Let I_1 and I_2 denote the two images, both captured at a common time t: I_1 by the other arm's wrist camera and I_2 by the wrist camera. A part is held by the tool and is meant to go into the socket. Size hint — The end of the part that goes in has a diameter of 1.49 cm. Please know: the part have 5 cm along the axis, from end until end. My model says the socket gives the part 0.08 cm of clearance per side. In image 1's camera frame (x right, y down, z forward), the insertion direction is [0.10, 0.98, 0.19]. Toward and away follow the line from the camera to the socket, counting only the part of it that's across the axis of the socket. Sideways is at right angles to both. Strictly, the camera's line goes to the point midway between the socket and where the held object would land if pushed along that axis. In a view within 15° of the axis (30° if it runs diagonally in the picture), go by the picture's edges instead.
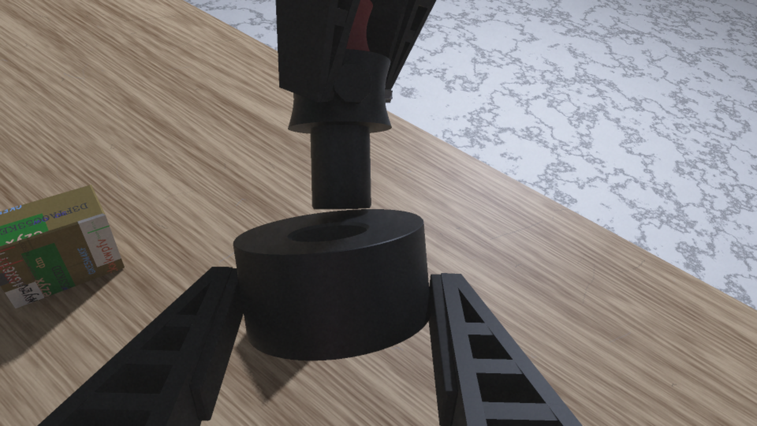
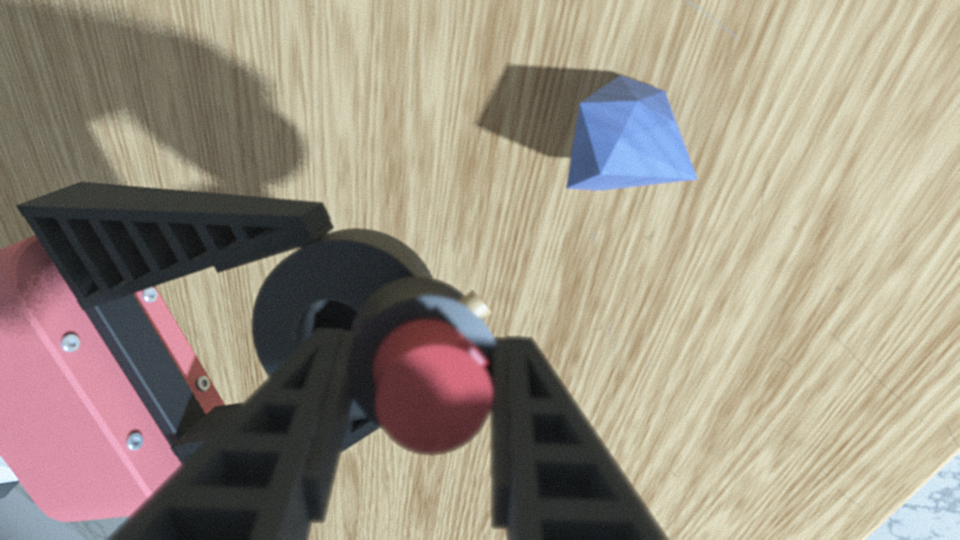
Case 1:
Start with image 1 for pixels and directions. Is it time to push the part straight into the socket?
Not yet. Swing the part's tail end 5° left and 8° closer to the camera, pivoting on its tip. Move the part 3.6 mm left and 18.6 mm closer to the camera. Then push it straight in.
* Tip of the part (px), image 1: (341, 208)
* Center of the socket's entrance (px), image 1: (328, 231)
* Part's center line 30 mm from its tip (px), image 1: (339, 88)
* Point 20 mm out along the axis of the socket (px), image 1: (317, 138)
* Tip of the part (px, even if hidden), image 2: (409, 314)
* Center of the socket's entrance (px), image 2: (330, 335)
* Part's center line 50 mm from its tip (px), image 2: (434, 400)
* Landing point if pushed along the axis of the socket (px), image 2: (409, 313)
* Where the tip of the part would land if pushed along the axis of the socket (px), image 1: (342, 213)
